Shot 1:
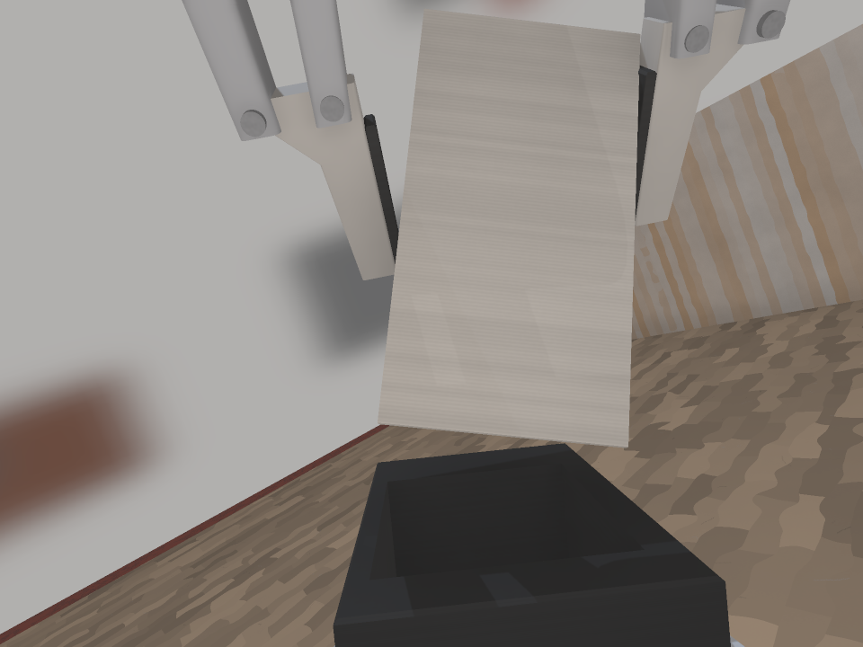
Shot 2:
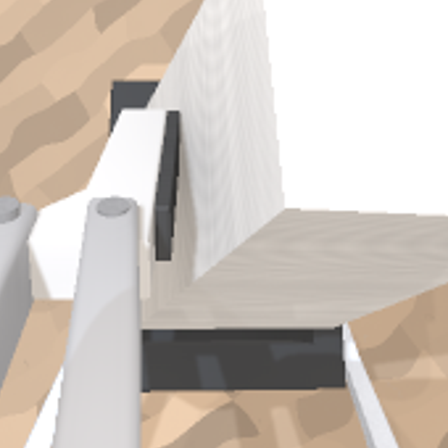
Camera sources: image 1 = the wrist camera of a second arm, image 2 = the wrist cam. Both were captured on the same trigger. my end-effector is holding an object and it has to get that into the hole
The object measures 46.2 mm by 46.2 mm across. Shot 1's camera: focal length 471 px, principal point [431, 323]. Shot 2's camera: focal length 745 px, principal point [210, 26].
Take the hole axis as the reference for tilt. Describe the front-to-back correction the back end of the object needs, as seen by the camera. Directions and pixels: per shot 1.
Leaning toward the camera
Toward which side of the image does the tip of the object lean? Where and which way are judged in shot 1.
Left
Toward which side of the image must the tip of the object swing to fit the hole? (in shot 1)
Right
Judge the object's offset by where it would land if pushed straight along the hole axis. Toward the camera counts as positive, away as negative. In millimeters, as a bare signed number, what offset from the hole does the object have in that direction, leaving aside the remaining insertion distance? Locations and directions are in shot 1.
-2.7
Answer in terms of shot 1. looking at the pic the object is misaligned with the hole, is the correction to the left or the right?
to the left
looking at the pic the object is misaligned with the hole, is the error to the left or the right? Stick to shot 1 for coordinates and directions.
to the right
